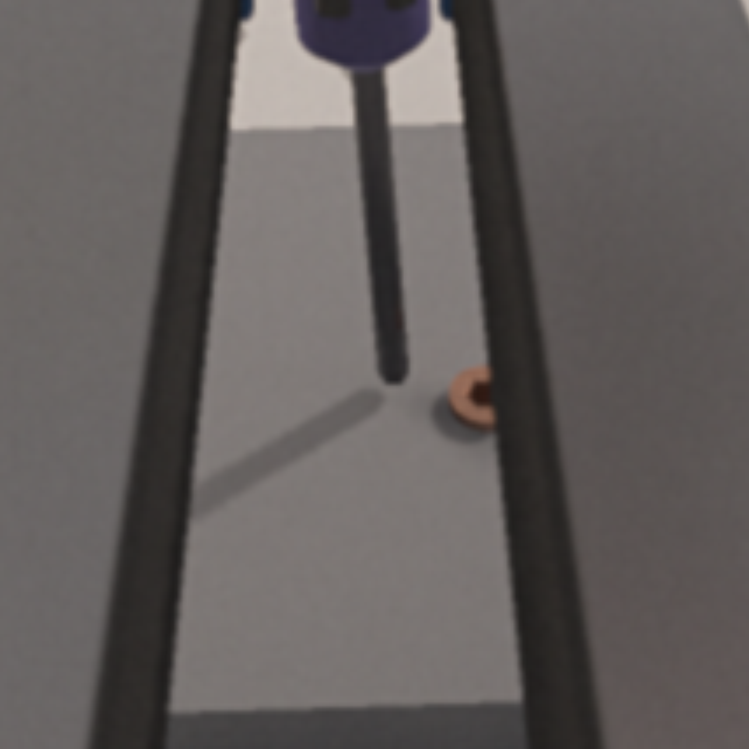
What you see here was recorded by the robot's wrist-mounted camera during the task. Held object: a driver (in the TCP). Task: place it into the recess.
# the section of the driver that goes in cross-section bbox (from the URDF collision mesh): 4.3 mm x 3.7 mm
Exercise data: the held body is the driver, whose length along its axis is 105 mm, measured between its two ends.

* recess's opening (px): [483, 393]
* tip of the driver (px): [393, 374]
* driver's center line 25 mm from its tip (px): [381, 233]
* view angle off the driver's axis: 42°

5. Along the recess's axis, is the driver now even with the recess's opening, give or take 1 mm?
yes
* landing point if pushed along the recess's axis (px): [393, 375]

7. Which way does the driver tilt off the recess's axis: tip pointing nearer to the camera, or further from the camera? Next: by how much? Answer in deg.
0°

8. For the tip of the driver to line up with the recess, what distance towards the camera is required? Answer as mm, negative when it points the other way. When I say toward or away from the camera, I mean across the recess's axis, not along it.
2.4

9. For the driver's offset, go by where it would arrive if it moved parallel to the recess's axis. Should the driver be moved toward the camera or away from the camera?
toward the camera

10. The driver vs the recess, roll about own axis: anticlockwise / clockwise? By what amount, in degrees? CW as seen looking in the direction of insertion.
Can't tell exactly from this view: probably between 17° clockwise and 14° anticlockwise. A closer look or another angle would help.

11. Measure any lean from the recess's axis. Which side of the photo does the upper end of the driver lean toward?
The left.

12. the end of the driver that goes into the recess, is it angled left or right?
right
